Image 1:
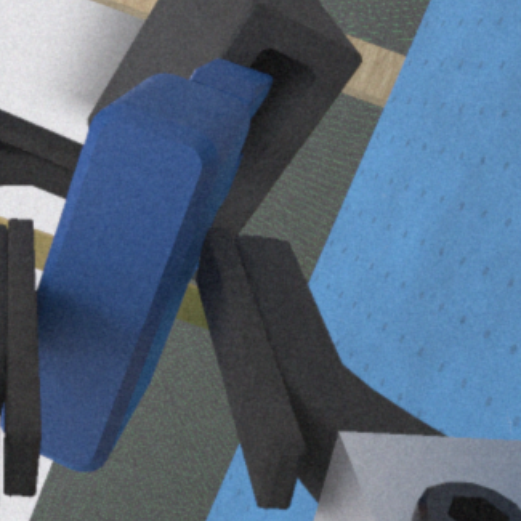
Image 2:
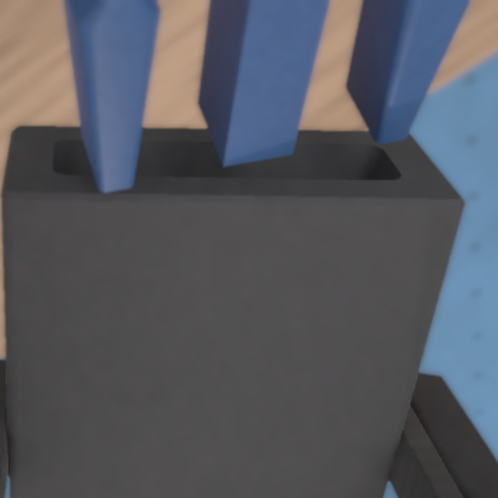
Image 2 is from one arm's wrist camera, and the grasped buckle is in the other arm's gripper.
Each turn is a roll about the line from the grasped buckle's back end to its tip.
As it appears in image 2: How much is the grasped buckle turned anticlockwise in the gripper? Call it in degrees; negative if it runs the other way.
-13
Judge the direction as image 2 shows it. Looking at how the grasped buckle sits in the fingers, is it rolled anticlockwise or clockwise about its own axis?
Clockwise
